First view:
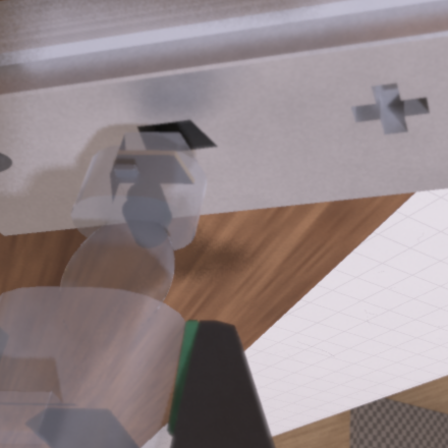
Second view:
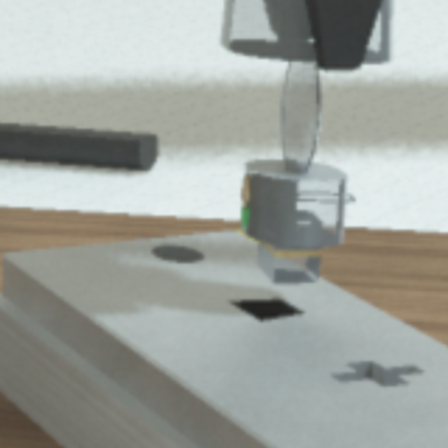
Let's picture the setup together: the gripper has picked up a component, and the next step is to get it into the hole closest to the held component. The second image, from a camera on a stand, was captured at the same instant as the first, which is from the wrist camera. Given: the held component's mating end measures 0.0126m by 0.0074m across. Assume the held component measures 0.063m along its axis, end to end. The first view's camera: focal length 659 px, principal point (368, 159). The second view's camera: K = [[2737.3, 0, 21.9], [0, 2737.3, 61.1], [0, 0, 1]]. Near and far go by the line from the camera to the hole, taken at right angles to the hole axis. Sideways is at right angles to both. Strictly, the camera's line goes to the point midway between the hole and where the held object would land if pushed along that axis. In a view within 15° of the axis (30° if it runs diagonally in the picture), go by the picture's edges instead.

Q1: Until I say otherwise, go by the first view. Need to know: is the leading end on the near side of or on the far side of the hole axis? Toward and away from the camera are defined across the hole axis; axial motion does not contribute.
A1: Near side
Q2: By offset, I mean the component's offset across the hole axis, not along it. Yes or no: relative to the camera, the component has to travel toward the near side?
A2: No
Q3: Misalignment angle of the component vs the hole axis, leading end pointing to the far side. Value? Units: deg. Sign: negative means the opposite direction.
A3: 4
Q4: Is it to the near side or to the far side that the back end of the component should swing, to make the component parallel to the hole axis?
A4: Far side
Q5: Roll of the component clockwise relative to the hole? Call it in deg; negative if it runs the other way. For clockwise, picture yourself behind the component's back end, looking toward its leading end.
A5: 11
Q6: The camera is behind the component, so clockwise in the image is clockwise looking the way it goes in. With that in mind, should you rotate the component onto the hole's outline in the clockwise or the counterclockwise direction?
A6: Rotate it in the counterclockwise direction.
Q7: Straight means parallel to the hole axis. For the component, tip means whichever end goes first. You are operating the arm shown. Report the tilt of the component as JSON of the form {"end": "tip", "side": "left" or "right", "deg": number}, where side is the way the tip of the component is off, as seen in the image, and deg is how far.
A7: {"end": "tip", "side": "right", "deg": 3}
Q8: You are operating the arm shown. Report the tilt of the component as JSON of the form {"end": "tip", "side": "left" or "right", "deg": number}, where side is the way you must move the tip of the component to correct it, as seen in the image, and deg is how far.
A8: {"end": "tip", "side": "left", "deg": 3}
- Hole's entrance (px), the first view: (173, 137)
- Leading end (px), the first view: (158, 146)
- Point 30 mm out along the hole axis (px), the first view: (139, 292)
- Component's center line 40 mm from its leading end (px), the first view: (88, 372)
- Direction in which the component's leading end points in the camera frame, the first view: [0.02, -0.75, 0.66]
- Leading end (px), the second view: (288, 276)
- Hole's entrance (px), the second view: (268, 308)
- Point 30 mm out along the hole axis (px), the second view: (266, 114)
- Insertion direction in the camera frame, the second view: [0.03, 0.99, 0.16]
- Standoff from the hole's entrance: 4.6 mm
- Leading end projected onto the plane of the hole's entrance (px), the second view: (288, 305)
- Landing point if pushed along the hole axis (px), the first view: (163, 125)
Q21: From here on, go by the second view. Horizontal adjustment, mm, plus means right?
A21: -3.1 mm
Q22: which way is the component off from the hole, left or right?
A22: right
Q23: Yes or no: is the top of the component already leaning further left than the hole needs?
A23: no
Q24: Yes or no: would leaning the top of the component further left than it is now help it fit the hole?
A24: yes
